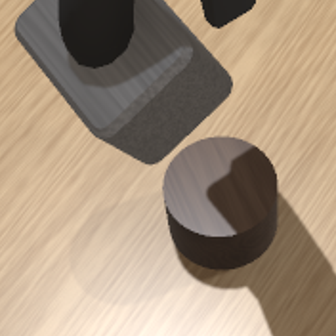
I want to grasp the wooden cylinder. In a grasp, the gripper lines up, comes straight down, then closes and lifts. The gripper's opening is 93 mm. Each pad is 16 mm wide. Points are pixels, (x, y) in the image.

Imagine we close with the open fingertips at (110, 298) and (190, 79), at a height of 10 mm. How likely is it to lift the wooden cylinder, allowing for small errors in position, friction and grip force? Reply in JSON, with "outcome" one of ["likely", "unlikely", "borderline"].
{"outcome": "unlikely"}
